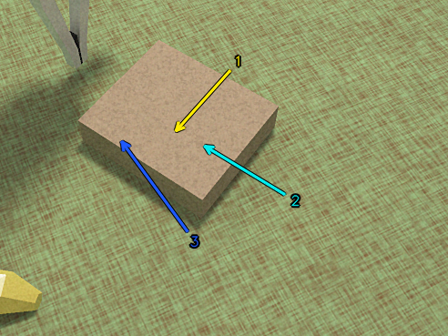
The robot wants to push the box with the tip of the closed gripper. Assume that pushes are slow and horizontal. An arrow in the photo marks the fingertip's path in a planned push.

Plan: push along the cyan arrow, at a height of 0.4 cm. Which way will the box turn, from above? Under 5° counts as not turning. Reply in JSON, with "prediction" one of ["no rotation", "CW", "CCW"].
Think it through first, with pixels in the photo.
The push goes from (284, 194) to (205, 146).
In the photo, it goes mostly left.
The center of mass is at (178, 123). Projected to the push's height, it's at (179, 130).
The push's line passes through the center of mass.
Pushing left, through the center of mass, slides it with almost no turn.
Answer: {"prediction": "no rotation"}
